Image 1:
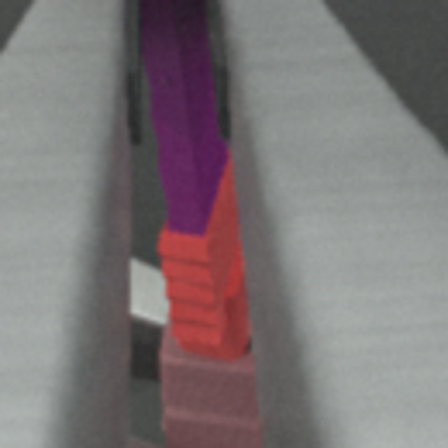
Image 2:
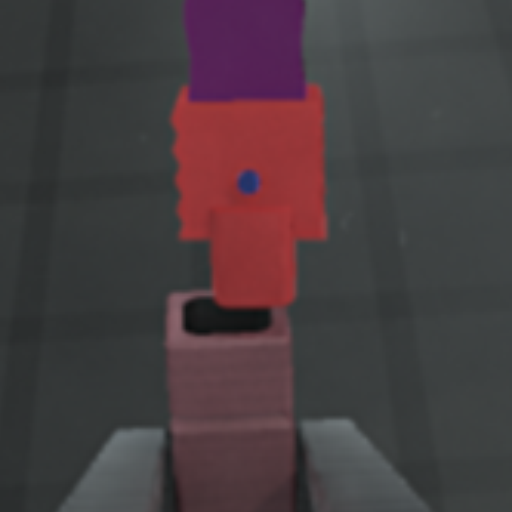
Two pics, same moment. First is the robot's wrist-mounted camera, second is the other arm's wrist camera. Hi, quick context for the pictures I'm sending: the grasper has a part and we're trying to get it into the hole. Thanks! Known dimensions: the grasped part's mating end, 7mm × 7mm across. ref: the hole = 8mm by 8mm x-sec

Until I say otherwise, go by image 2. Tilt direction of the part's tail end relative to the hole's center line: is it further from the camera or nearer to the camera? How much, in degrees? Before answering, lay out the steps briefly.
Tip at (255, 288)
20 mm back along its center line: (247, 73)
If it were straight, that would be at (246, 69)
The difference has a component of 3.9 px nearer to the camera
At about 2.86 px/mm, that's 3.9 / 2.86 = 1.4 mm
Its tail end leans asin(1.4 / 20) = 4° that way, so its tip points further from the camera
Final answer: 4° nearer
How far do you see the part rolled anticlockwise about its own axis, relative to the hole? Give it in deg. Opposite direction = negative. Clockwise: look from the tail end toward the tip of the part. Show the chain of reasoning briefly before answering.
Across its tip, its midline runs from (216, 287) to (294, 288)
Matched to the hole, that would run from (216, 290) to (294, 286)
So it's rolled about 7° clockwise
Final answer: -7
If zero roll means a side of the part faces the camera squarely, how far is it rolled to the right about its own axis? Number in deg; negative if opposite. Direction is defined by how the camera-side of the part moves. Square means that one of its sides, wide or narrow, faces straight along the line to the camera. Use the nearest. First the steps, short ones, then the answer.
Across its tip, its midline runs from (216, 287) to (294, 288)
Square to the camera, that would run from (216, 289) to (294, 286)
So it's rolled about 5° to the left
Final answer: -5
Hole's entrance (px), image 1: (218, 318)
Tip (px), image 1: (217, 326)
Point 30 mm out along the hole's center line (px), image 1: (210, 95)
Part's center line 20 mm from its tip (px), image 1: (197, 178)
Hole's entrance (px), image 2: (226, 314)
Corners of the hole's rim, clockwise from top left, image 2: (182, 297), (268, 292), (274, 332), (181, 336)
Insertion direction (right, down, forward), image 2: [0.05, 0.95, 0.31]
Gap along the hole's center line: 2.2 mm
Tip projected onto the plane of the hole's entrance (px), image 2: (256, 311)
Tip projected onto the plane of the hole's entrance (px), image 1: (217, 341)
